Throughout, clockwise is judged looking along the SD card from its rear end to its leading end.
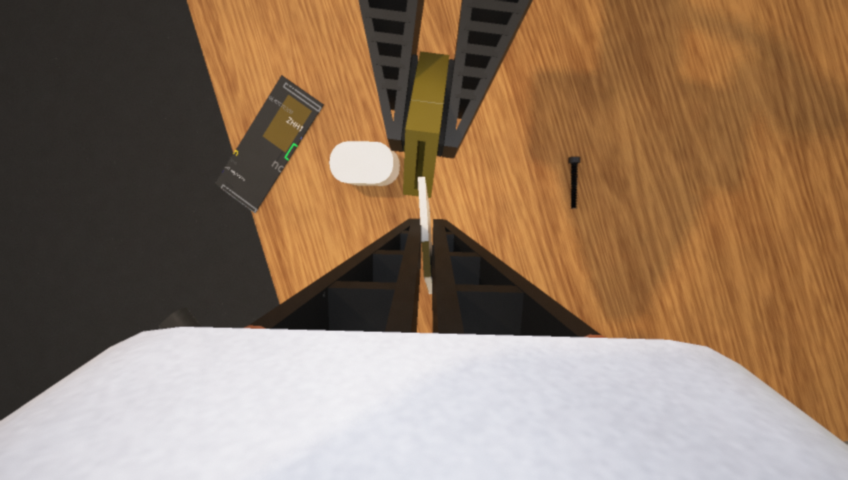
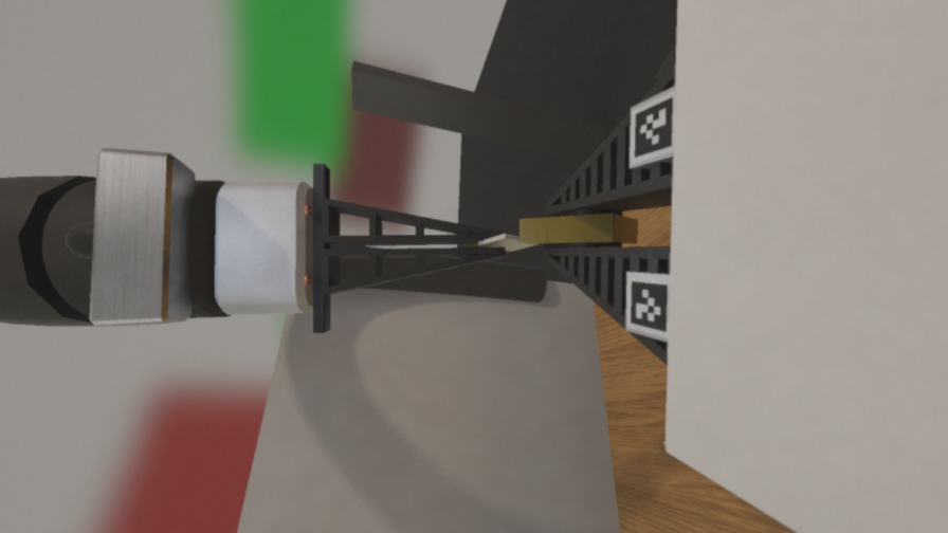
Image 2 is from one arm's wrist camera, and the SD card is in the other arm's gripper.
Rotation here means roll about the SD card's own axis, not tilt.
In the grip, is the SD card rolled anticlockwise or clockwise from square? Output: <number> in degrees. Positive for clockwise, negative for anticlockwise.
-4

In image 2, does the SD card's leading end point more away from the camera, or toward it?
toward
